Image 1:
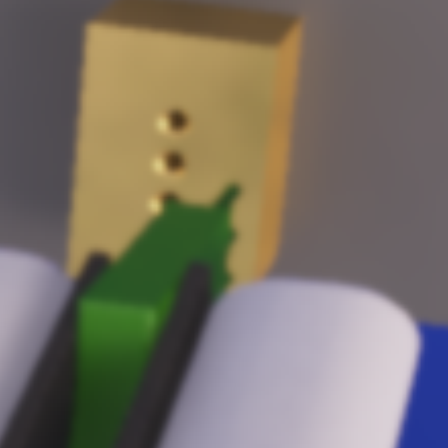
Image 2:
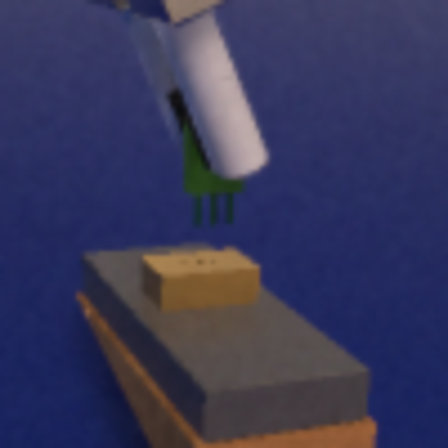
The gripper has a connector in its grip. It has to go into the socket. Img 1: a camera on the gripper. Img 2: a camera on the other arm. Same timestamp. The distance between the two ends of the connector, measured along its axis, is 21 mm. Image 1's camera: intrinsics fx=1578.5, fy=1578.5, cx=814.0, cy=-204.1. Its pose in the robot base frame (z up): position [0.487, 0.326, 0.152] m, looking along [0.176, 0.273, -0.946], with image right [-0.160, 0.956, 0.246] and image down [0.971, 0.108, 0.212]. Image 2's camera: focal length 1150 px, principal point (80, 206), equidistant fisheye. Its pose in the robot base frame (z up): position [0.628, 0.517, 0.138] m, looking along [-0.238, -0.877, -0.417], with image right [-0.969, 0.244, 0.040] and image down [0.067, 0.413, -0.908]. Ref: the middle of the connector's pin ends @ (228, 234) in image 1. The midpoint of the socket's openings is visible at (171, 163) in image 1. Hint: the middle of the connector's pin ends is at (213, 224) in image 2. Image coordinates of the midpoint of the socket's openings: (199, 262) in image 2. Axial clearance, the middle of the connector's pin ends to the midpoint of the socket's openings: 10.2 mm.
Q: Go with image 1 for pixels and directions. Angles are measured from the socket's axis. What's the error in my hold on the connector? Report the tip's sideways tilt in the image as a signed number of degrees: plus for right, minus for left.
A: 2°

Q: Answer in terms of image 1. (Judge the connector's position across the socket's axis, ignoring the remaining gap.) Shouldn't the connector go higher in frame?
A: Yes

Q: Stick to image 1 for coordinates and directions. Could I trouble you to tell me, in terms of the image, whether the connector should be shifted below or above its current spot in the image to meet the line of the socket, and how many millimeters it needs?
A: Above, 1 mm
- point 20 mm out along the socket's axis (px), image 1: (72, 286)
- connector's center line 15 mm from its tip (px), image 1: (149, 339)
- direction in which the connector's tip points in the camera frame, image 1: [-0.02, -0.18, 0.98]
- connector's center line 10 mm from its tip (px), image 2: (213, 176)
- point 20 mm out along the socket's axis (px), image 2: (201, 170)
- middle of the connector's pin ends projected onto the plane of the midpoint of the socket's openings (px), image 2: (211, 272)
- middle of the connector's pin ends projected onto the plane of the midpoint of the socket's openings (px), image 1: (266, 176)

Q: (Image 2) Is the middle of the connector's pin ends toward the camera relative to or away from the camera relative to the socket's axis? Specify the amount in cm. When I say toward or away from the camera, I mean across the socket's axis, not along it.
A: toward, 0.7 cm

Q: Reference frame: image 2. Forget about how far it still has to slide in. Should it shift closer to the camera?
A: No
